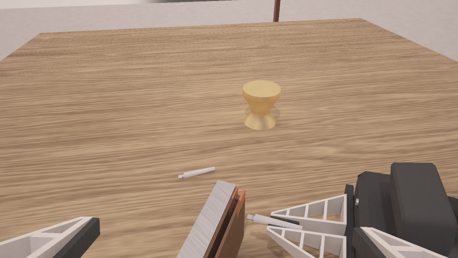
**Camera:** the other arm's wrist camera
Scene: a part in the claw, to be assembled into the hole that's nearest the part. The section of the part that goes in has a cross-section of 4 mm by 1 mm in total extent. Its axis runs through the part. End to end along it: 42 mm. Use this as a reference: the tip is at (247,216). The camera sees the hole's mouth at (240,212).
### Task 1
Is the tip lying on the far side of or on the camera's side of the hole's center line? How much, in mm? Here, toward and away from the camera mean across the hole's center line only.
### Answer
Can't tell exactly from this view: somewhere between 0.0 mm and 18.0 mm to the far side. I'd look again from closer, or from another side.
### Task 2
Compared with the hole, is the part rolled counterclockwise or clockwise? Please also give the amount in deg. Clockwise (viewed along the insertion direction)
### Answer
Unclear from this view: probably between 26 degrees clockwise and 60 degrees counterclockwise. A closer look or another angle would help.
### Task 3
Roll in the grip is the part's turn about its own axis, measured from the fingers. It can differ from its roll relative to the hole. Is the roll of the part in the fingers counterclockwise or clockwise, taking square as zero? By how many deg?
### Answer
Unclear from this view: probably between 41 degrees clockwise and 45 degrees counterclockwise. A closer look or another angle would help.
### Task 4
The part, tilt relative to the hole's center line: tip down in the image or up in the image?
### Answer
down
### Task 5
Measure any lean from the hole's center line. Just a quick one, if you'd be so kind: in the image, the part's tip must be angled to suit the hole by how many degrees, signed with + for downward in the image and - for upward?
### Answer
-3°
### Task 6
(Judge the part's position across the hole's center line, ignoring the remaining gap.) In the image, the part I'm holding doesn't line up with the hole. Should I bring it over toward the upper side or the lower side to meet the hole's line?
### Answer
upper
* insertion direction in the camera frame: [-0.94, -0.18, 0.28]
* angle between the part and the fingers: 0 degrees
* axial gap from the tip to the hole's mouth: 5.1 mm
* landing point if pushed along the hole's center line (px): (241,214)
